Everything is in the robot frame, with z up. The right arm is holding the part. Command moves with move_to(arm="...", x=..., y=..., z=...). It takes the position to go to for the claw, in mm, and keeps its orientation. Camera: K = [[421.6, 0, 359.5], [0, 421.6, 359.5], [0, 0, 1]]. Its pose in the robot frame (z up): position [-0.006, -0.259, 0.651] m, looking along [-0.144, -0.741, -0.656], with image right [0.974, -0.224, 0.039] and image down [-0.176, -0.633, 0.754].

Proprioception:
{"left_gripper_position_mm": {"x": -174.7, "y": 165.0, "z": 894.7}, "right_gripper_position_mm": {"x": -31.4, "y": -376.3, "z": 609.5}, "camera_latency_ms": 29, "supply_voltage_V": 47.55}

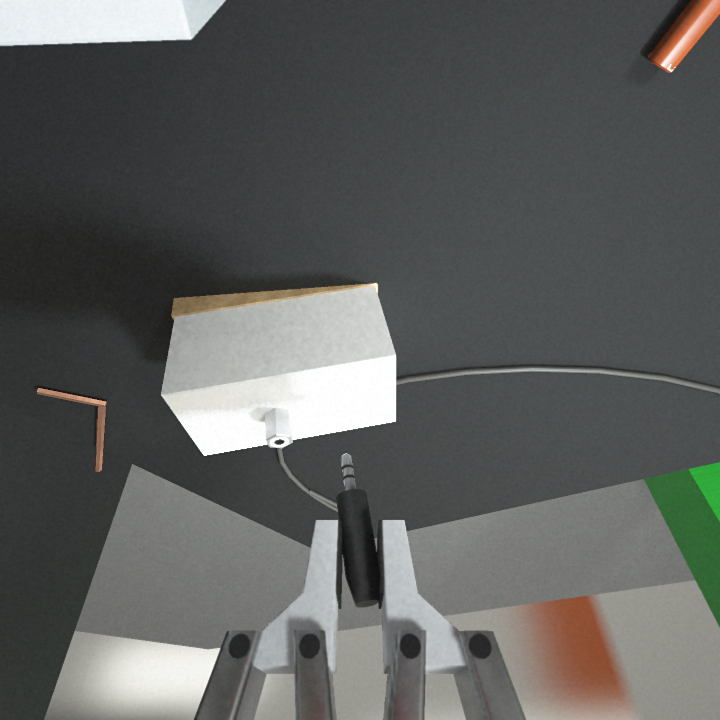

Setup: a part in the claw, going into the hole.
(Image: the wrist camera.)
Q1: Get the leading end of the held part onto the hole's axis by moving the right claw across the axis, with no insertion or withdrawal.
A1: move_to(arm="right", x=-53.2, y=-376.7, z=612.3)
